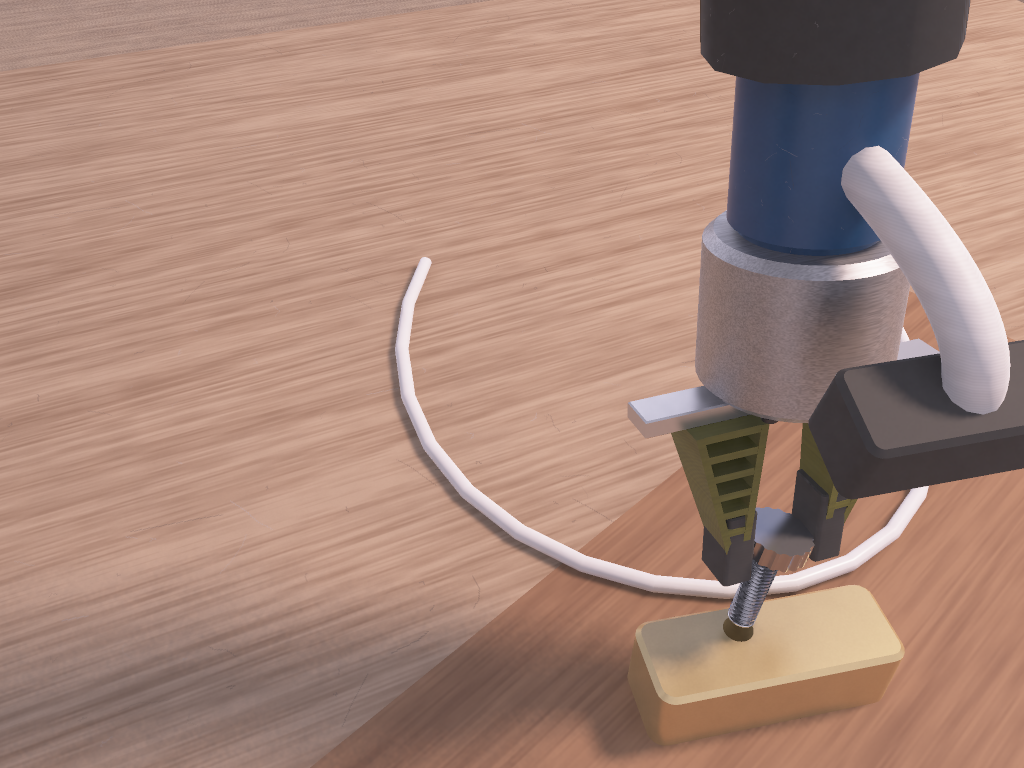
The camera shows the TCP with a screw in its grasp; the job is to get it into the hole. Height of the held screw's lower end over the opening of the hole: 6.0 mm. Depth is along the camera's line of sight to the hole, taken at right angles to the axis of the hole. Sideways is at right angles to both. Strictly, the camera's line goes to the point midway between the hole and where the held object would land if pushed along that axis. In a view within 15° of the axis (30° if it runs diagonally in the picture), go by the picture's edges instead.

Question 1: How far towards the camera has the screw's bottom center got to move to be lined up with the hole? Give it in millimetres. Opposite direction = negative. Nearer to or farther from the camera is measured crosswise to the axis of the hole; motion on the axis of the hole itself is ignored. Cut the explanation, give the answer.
0.3

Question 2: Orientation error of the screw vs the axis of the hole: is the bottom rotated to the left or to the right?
left

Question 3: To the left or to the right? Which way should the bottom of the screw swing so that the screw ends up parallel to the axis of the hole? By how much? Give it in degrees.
right, 5 degrees

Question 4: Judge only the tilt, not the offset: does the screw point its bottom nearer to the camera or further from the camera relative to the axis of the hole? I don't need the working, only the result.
nearer
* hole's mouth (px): (738, 628)
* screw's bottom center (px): (740, 617)
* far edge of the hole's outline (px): (741, 617)
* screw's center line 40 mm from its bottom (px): (777, 534)
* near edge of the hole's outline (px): (734, 640)
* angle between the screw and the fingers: 13 degrees
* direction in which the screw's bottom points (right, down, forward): [-0.18, 0.82, 0.54]
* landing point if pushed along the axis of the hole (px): (737, 627)
